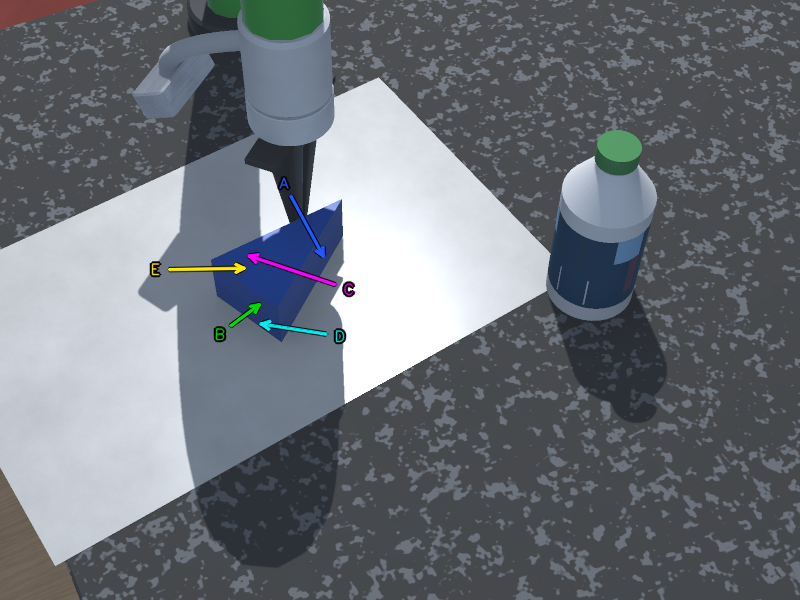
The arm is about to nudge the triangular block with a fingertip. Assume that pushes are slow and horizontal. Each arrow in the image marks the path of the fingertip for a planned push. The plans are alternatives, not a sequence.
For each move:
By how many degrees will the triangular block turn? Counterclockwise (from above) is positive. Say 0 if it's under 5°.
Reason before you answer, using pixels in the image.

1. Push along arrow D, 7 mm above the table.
Center of mass: (279, 272)
Path: (325, 334) to (261, 323)
Looking along the push, its line passes 39 mm left of the center of mass.
Pushing on the left turns it clockwise.
Answer: -24

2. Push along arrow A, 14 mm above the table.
Center of mass: (279, 272)
Path: (290, 196) to (323, 256)
Looking along the push, its line passes 38 mm left of the center of mass.
Pushing on the left turns it clockwise.
Answer: -26
